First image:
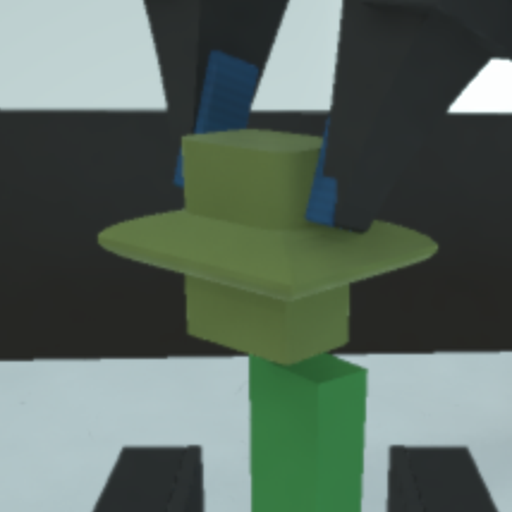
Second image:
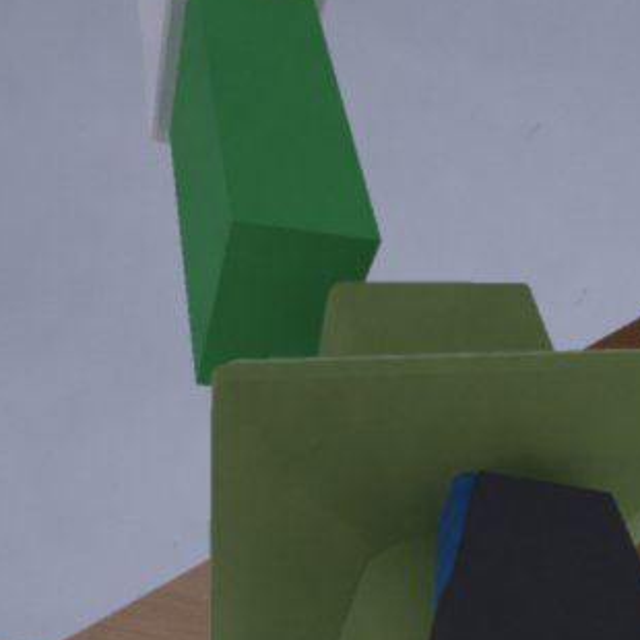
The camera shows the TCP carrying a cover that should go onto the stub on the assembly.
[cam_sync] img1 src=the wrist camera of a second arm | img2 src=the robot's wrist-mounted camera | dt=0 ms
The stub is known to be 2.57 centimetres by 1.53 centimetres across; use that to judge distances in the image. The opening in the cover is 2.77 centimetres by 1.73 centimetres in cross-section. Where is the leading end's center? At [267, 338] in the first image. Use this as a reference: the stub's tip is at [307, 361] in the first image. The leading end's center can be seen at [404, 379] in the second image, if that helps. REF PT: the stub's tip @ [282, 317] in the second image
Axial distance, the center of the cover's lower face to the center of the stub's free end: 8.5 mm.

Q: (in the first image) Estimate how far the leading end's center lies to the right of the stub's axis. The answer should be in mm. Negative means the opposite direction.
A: -9.3

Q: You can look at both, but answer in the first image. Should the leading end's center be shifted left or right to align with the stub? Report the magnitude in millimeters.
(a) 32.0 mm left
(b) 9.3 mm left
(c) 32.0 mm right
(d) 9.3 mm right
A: d

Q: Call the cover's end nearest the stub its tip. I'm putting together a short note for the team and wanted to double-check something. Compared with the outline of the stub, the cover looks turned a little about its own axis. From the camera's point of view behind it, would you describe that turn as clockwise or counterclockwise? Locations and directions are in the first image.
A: Counterclockwise

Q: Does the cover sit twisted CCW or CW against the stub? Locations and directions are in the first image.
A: It sits twisted 8° CCW.

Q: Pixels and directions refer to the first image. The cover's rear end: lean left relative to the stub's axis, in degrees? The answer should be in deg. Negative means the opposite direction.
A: 0

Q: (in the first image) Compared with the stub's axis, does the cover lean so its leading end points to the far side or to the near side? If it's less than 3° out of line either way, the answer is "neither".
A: neither

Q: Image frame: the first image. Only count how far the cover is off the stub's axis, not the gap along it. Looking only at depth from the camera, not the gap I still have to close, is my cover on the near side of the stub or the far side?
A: It's on the near side.

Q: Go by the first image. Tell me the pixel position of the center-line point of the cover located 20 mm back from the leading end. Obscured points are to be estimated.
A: [266, 248]

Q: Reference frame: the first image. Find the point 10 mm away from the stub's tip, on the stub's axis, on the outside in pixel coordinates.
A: [307, 320]

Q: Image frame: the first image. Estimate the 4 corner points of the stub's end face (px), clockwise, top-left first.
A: [248, 354], [297, 341], [367, 369], [318, 383]

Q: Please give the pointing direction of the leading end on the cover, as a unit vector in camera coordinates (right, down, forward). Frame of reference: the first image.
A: [-0.01, 0.88, 0.47]

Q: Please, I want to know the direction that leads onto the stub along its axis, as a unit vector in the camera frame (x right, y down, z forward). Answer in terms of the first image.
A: [-0.02, 0.88, 0.47]

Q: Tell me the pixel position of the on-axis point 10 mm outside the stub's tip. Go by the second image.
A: [295, 388]

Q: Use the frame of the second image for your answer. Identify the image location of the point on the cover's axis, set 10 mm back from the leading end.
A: [424, 452]

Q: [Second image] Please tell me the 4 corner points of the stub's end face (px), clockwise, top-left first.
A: [231, 220], [381, 240], [320, 390], [195, 385]

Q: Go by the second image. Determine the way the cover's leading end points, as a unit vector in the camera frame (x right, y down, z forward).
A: [-0.25, -0.84, 0.49]

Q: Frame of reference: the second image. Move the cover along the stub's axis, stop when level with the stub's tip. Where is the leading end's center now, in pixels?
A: [389, 323]

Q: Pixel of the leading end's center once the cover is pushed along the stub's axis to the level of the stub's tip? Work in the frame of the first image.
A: [267, 373]

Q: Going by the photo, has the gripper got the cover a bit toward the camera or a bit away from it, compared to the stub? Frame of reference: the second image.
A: A bit away from the camera, 4.5 mm.

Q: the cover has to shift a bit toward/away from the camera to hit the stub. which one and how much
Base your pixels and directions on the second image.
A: toward, 4.5 mm

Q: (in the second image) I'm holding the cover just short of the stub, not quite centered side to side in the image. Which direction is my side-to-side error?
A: Rightward.
